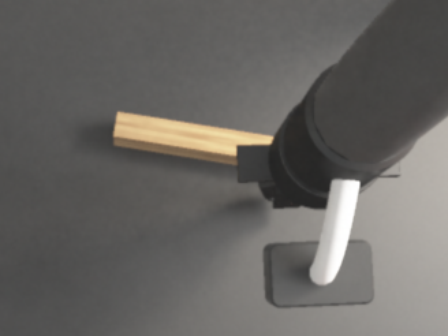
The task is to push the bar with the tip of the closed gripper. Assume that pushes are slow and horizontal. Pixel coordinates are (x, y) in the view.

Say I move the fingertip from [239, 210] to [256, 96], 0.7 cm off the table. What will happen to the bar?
It slides, and turns counterclockwise by about 50° (seen from above).
